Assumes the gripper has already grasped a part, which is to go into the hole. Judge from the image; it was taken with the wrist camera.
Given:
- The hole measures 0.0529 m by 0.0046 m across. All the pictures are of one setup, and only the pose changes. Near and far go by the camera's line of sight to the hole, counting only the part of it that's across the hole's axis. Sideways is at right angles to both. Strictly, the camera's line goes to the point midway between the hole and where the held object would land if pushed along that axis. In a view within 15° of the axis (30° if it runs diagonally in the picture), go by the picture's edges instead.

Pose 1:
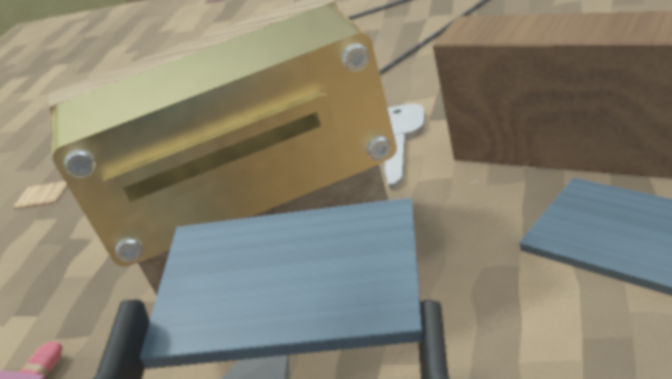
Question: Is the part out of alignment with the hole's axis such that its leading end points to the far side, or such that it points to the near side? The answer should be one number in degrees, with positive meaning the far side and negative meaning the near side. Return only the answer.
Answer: -4
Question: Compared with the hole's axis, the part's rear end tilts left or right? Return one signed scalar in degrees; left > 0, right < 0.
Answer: 22
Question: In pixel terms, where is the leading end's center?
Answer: (293, 218)

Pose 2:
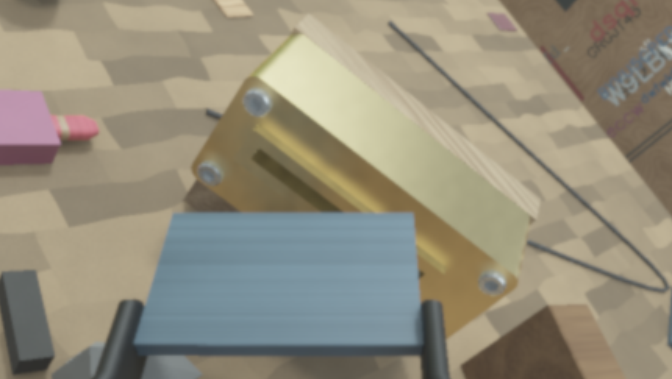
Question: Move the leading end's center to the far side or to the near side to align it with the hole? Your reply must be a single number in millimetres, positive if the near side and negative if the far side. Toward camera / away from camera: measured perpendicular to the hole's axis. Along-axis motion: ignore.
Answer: -12.1
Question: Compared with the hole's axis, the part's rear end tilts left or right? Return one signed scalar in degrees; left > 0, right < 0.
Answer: -18
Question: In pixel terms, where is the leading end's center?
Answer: (293, 218)

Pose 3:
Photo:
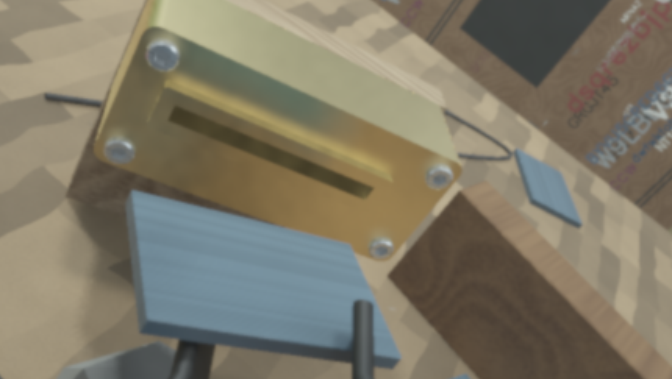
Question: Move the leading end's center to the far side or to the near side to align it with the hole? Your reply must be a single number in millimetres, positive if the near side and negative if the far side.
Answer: 2.1
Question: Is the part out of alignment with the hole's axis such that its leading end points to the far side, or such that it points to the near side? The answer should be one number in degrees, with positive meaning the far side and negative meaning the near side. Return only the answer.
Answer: 2
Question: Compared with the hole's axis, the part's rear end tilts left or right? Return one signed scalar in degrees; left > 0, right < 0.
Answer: -11
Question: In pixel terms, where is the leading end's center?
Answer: (246, 225)

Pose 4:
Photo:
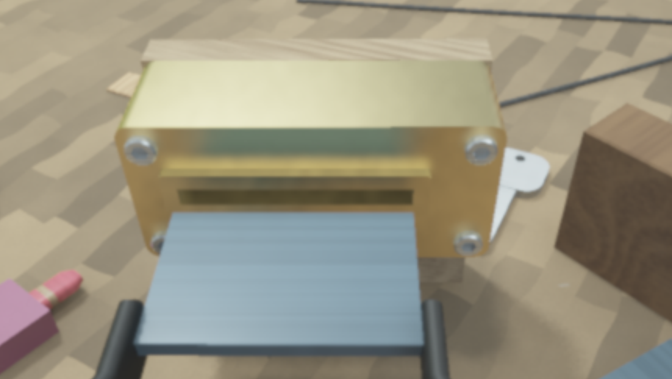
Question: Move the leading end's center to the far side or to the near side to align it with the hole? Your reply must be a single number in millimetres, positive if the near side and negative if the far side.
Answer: 0.0
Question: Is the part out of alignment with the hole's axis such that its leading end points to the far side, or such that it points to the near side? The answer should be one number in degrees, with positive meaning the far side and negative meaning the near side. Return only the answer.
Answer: 0
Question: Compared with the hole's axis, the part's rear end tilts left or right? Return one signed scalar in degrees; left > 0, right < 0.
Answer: 0
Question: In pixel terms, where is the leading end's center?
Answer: (293, 218)

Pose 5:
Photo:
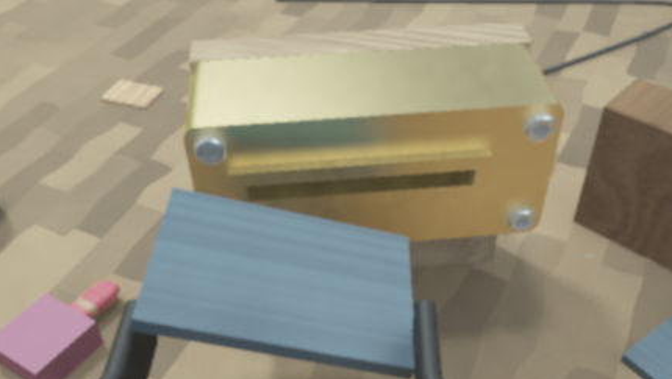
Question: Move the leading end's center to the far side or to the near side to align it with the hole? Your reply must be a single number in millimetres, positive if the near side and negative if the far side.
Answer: -1.4
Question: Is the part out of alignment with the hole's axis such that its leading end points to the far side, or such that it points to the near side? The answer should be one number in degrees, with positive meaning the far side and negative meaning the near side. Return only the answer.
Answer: 1
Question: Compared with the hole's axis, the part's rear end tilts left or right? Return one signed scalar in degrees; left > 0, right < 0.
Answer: 7
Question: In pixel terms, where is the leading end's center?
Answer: (292, 218)

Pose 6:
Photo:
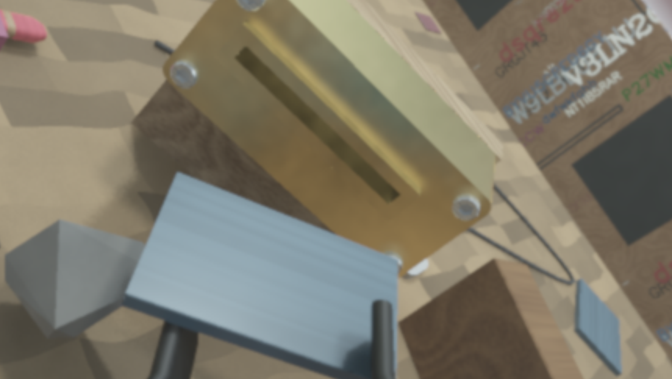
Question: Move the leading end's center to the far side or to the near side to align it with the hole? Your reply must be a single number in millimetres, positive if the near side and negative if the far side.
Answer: 7.5
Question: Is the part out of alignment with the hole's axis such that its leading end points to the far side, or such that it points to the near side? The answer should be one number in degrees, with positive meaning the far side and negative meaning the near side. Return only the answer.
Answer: -2
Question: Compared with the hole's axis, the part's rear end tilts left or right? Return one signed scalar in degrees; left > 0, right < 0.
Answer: -11
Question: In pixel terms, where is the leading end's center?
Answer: (289, 222)

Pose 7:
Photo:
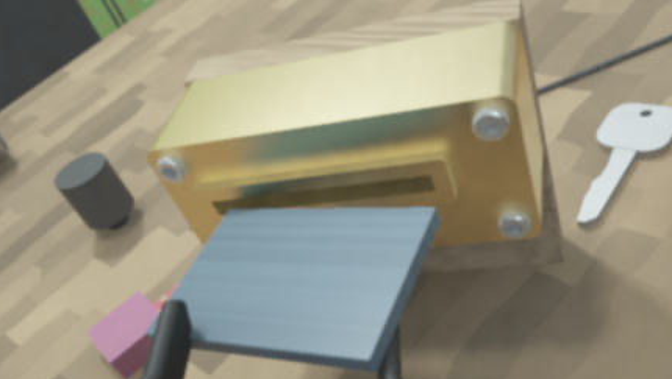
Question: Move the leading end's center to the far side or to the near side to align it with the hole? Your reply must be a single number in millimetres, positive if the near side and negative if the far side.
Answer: -3.2
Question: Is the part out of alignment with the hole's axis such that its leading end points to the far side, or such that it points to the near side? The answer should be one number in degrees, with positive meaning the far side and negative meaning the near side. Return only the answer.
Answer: -6
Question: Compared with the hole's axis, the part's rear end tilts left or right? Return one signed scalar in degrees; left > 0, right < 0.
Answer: 10
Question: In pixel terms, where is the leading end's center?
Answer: (326, 214)

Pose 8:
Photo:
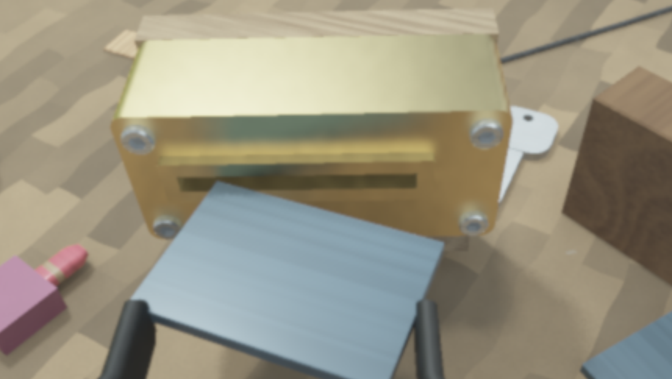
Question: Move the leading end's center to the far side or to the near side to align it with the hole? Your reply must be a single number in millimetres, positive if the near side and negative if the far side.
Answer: 0.1
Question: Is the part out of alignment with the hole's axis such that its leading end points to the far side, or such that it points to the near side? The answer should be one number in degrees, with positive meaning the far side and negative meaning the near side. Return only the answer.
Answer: -2
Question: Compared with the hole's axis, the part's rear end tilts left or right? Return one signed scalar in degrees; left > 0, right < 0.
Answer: 21
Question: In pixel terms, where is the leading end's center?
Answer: (326, 216)
